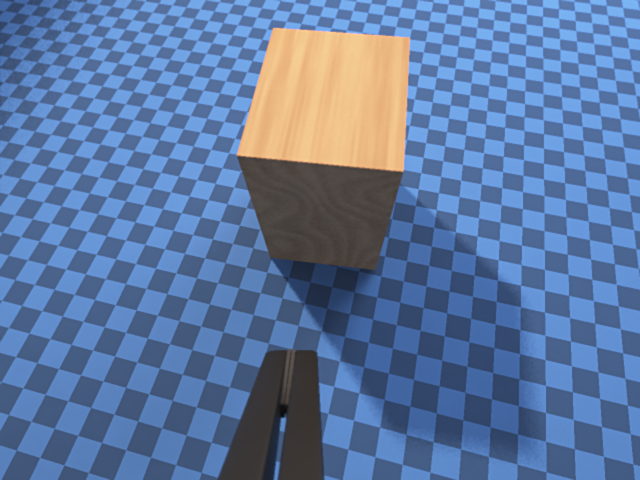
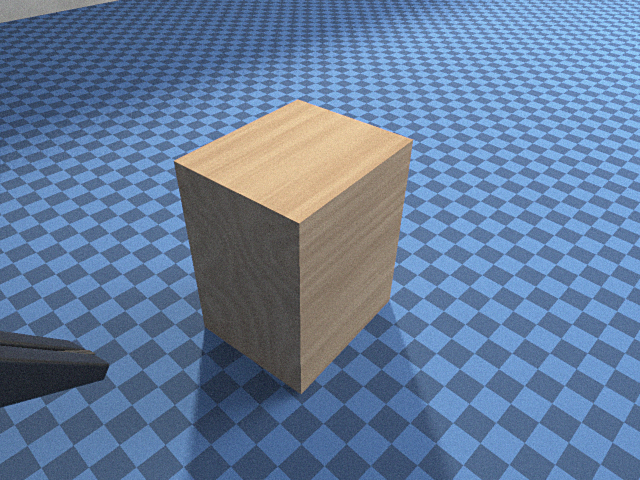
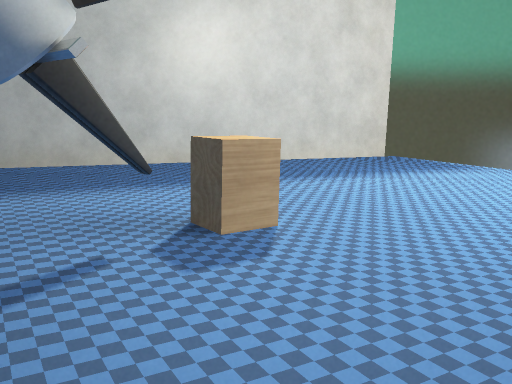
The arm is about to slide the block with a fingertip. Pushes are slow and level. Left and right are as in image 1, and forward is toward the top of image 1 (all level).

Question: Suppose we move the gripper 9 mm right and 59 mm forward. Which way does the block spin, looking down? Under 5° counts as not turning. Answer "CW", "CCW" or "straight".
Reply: straight

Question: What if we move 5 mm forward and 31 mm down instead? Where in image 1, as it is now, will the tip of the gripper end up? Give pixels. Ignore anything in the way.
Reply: [299, 355]

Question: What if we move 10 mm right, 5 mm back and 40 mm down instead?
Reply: [326, 388]

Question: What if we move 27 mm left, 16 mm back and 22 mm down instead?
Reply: [212, 419]
